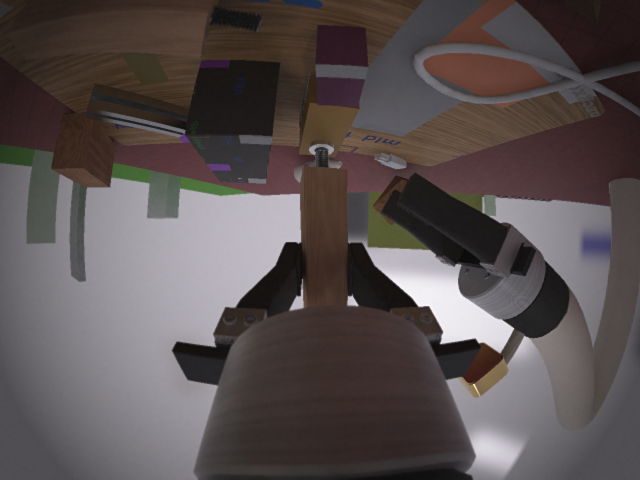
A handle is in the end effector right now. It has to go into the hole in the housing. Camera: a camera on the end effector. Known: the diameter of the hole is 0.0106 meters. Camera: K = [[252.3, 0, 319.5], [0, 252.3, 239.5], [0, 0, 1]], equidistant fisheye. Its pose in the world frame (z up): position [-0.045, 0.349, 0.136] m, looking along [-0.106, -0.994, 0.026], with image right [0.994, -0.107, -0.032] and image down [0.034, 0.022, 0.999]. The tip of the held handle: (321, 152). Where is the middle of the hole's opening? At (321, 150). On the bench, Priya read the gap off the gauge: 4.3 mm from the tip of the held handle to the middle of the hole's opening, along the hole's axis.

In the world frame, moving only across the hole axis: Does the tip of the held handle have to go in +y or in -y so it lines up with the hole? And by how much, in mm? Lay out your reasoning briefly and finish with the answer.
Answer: Move right ≈ -0.3 mm, along [0.99, -0.10, -0.03]
Move away from the camera ≈ 4.4 mm, along [-0.09, -0.98, 0.17]
y: -0.3 × -0.1 + 4.4 × -0.98 = -4.3 mm
Answer: 4.3 mm -y
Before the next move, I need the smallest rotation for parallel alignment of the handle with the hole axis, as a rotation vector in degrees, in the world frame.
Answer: [4, -1, 0]
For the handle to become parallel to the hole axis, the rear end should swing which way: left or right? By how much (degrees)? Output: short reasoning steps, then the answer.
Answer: Tip at (321, 152)
50 mm back along its center line: (323, 216)
If it were straight, that would be at (321, 218)
The difference has a component of 1.1 px right
At about 1.49 px/mm, that's 1.1 / 1.49 = 0.7 mm
Its rear end leans asin(0.7 / 50) = 1° that way, so its tip points left
Answer: 1° left
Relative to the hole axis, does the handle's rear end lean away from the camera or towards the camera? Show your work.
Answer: If it were straight, the handle would be seen about 62° from end-on
It's seen about 57° from end-on
Its rear end leans 62 - 57 = 5° towards the camera, so its tip points away from the camera
Answer: Towards
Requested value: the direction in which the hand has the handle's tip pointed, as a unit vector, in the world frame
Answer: [-0.07, -0.24, -0.97]
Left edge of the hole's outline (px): (314, 150)
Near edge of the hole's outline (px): (321, 147)
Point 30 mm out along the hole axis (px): (321, 186)
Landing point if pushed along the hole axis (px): (321, 147)
